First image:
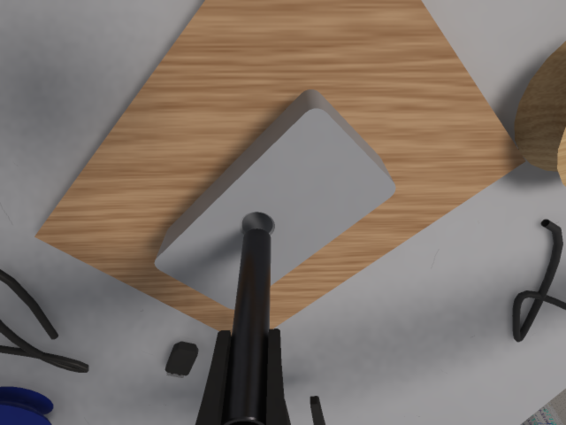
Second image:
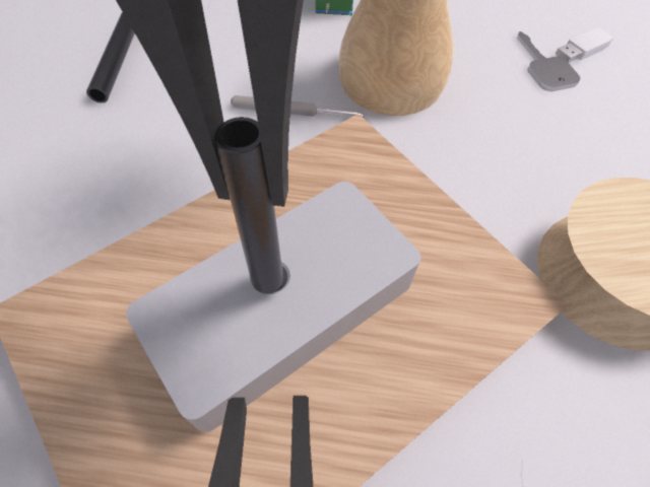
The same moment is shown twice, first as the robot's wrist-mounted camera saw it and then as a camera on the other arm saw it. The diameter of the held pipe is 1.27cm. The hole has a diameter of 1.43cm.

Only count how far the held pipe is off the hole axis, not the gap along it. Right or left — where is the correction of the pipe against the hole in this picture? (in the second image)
Right
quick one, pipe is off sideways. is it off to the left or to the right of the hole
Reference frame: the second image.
to the left
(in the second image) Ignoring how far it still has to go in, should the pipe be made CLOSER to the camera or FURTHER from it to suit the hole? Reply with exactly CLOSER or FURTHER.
FURTHER
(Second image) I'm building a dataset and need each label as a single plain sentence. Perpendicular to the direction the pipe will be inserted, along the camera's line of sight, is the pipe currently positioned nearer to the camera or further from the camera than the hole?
It is positioned nearer to the camera.
